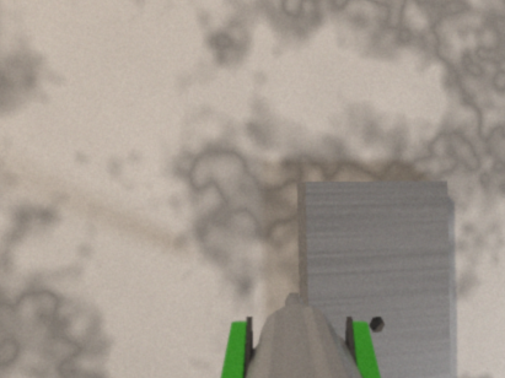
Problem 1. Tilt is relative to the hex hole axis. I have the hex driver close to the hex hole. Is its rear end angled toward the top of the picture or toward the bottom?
Bottom
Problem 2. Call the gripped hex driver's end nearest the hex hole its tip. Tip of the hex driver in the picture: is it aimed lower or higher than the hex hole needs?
higher
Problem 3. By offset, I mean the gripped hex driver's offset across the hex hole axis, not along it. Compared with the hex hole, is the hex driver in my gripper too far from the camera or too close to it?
It's too close to the camera.
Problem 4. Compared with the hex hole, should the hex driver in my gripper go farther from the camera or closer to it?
It should go farther from the camera.
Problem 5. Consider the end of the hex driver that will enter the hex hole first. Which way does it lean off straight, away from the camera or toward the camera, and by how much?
Away from the camera, 19.6°
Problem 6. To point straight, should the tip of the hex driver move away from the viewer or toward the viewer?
toward
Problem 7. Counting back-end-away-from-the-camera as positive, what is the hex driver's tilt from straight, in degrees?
-19.6 degrees
